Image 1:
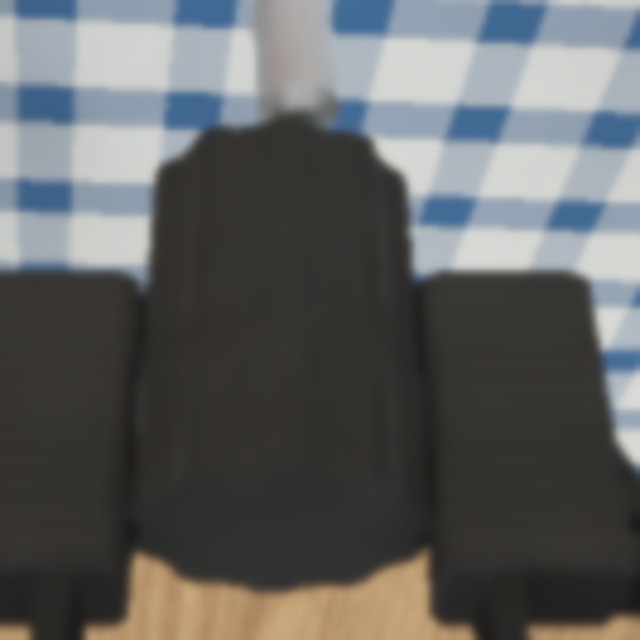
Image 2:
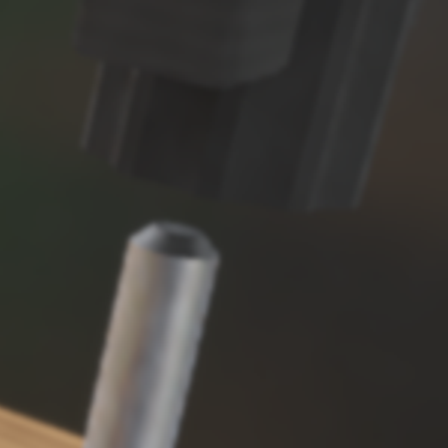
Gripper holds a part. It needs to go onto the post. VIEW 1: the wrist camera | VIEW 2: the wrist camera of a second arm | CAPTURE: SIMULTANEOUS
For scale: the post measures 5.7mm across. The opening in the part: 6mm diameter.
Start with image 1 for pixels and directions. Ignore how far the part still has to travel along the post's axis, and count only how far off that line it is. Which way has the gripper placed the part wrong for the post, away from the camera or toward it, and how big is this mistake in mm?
Away from the camera, 2.1 mm.
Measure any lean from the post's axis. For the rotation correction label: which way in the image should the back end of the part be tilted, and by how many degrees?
Right, 3°
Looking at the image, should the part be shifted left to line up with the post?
No
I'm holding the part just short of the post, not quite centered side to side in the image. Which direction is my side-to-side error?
Leftward.
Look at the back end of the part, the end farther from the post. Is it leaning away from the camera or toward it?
Away
